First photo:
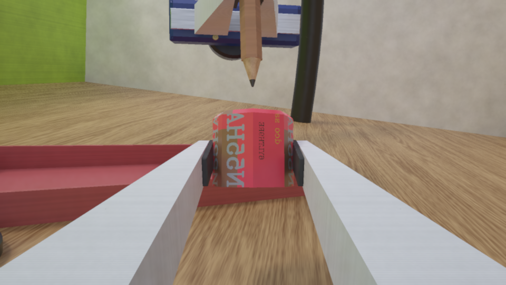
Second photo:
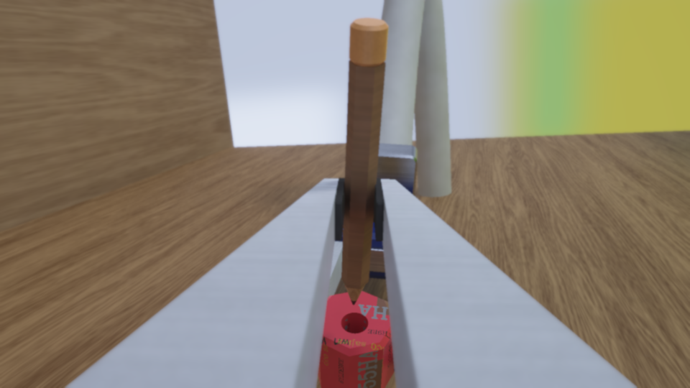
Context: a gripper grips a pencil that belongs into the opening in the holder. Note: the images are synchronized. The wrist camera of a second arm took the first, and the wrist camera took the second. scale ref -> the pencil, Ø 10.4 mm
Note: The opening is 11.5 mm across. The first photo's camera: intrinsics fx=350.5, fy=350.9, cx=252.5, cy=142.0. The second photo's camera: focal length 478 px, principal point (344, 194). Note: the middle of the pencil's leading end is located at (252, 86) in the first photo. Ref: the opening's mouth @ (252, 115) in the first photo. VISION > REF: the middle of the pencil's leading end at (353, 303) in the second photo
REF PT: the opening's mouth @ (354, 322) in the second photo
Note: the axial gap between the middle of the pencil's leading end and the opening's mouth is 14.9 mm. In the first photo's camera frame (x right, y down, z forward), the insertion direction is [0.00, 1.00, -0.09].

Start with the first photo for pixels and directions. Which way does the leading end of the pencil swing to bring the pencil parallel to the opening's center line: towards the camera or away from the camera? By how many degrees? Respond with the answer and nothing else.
Away, 1 degree

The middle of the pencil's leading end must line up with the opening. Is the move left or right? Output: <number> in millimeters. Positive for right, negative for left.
-0.1

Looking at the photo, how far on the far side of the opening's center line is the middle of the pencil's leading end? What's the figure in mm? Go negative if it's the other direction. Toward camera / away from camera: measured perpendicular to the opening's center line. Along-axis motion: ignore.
+3.8

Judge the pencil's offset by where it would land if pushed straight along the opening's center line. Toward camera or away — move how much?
3.8 mm toward the camera.

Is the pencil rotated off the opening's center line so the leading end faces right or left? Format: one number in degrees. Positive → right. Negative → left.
+2

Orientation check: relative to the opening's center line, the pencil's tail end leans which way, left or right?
Left
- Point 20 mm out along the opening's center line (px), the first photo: (252, 74)
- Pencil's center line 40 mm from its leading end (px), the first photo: (249, 7)
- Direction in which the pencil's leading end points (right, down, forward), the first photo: [0.03, 0.99, -0.11]
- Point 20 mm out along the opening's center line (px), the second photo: (355, 287)
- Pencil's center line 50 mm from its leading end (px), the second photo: (359, 200)
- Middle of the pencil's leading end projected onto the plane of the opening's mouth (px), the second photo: (353, 329)
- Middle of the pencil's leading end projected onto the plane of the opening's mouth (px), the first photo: (252, 117)

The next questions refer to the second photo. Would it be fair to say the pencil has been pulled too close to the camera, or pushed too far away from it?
pulled

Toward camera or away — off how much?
3.8 mm toward the camera.
